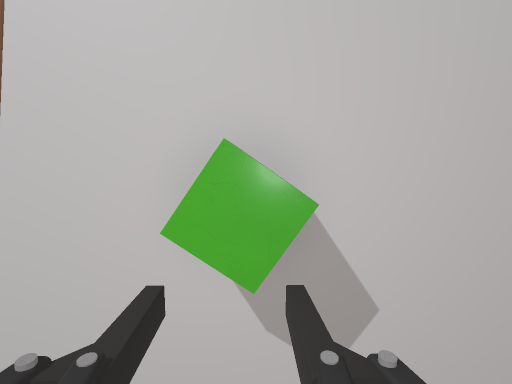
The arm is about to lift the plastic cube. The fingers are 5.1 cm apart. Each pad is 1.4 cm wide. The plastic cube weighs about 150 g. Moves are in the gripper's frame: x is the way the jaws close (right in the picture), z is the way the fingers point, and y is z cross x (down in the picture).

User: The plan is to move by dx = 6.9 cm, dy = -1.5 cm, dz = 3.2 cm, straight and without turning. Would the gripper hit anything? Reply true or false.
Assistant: true

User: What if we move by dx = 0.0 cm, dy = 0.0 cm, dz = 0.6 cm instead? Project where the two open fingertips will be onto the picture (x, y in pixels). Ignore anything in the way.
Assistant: (169, 293) and (284, 293)

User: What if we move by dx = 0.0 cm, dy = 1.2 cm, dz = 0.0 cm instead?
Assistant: (166, 327) and (285, 326)
